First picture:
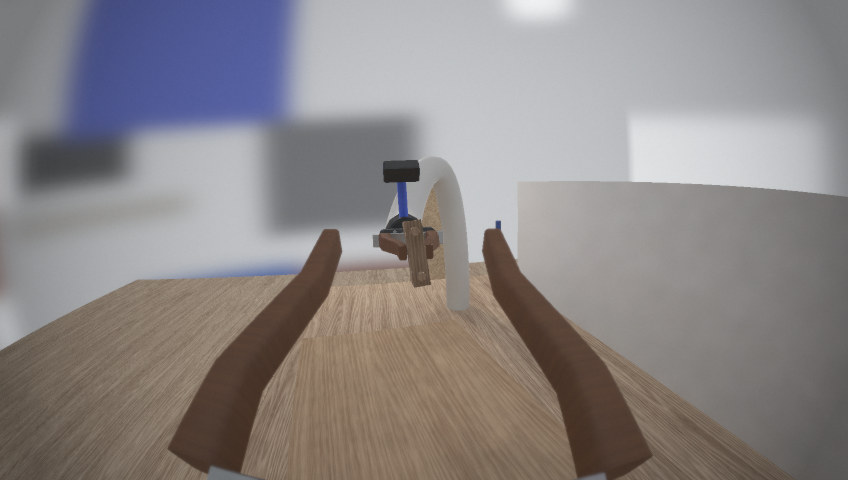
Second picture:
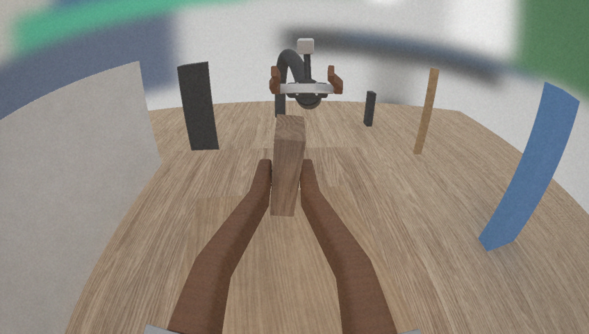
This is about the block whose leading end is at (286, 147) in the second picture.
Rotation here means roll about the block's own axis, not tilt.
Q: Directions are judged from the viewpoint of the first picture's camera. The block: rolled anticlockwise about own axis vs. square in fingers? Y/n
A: Yes

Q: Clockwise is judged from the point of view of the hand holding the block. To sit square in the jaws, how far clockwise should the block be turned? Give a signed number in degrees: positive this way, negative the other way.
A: -6

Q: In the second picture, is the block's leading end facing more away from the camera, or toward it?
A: Away

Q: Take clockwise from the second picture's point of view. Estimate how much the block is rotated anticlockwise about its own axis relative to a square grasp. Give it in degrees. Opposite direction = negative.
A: -6
